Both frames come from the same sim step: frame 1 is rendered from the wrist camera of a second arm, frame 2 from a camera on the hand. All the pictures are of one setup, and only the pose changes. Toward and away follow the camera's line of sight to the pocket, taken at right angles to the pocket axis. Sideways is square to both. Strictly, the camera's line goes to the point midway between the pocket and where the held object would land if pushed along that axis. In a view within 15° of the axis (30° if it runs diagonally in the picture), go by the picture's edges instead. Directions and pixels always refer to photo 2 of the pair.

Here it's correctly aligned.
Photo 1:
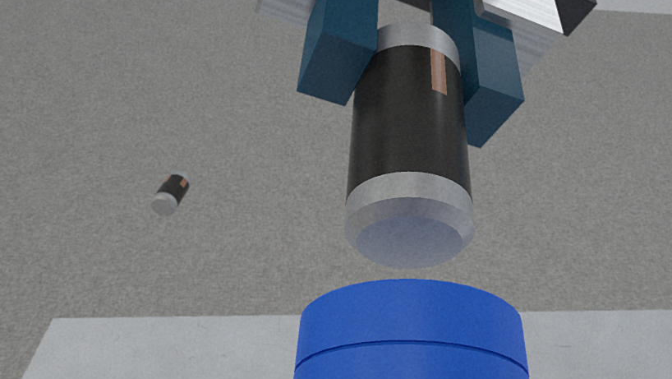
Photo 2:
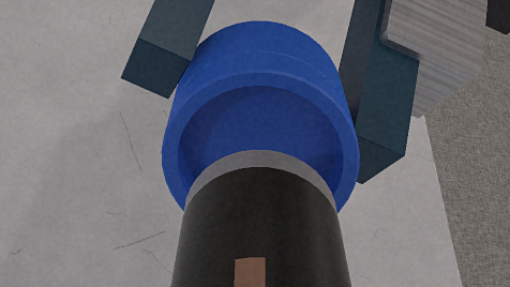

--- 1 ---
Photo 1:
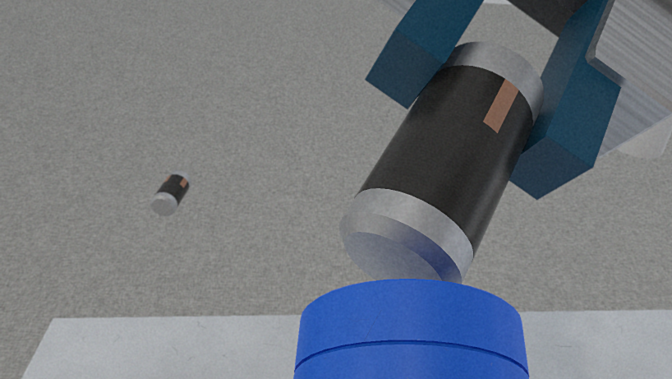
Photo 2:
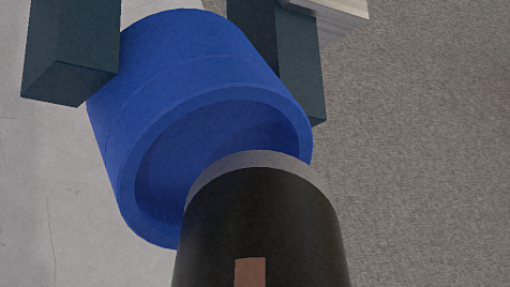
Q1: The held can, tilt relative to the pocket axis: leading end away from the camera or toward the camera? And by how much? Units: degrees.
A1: Away, 20 degrees
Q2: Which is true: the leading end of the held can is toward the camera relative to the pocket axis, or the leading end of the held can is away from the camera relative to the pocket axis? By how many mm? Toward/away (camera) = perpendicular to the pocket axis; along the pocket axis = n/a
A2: Away, 1.1 mm
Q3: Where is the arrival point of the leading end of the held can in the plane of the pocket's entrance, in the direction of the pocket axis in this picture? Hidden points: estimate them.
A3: (237, 169)

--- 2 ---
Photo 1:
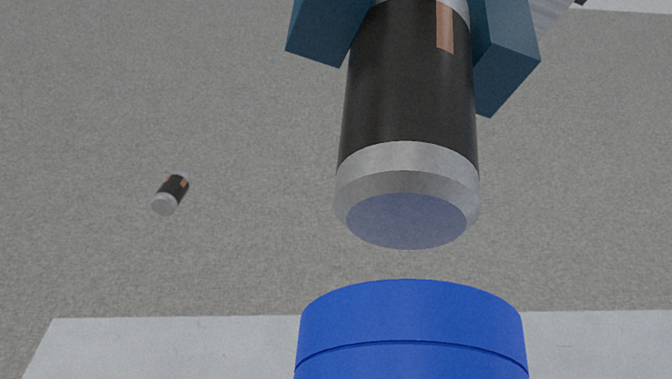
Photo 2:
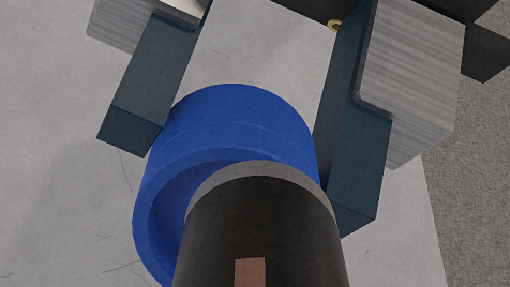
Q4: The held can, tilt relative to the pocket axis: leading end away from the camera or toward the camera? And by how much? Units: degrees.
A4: Away, 4 degrees
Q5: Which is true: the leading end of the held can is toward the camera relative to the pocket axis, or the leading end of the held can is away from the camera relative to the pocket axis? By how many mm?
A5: Toward, 9.3 mm
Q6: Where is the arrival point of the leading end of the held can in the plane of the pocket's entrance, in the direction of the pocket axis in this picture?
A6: (259, 181)

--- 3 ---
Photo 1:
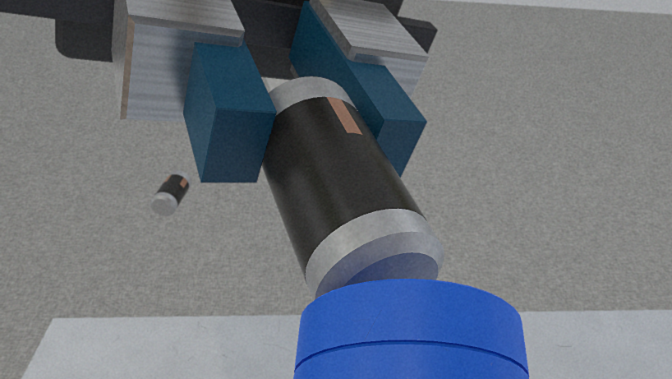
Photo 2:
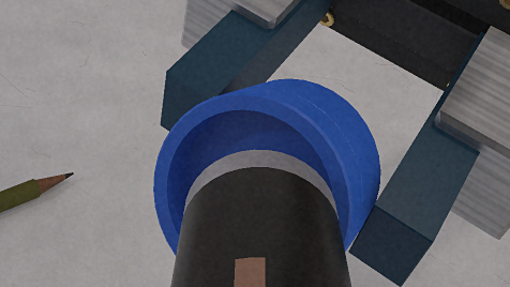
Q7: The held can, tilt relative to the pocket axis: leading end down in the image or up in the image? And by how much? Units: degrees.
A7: Up, 17 degrees
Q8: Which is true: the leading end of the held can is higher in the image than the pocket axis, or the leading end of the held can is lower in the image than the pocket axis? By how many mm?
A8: Lower, 0.1 mm
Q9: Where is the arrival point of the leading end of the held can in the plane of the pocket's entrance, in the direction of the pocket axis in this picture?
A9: (269, 201)

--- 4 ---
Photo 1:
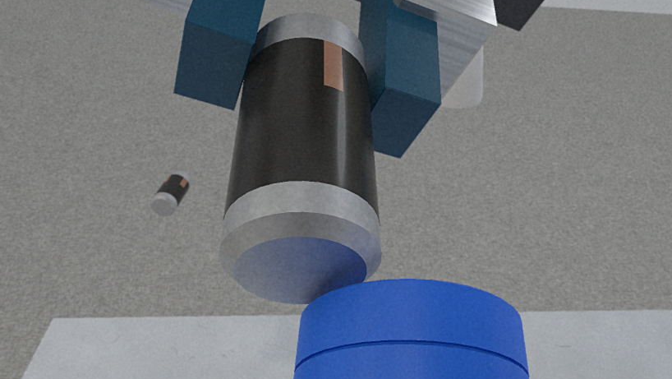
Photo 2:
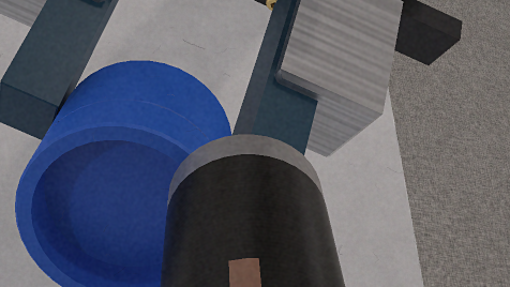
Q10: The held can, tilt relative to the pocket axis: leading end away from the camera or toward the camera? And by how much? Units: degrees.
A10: Toward, 5 degrees
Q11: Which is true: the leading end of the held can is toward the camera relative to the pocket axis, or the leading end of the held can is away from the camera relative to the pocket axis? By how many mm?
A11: Toward, 9.4 mm
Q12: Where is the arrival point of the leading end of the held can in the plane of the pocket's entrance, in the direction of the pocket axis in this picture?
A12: (244, 184)
